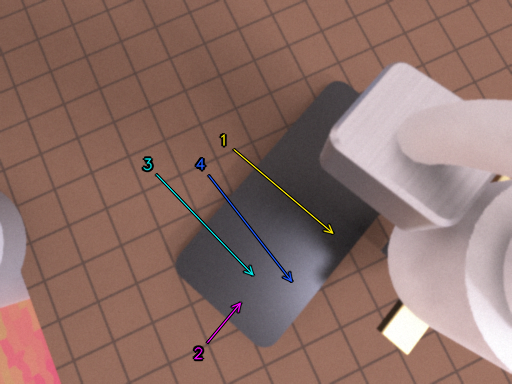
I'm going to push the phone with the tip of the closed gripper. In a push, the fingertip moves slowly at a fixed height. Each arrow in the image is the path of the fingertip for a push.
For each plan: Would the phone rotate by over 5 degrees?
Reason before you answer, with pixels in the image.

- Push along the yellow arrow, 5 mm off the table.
Center of mass: [302, 207]
Path: [234, 149] to [332, 233]
The line of the push goes through the center of mass.
That leaves almost no lever to turn it.
Answer: No
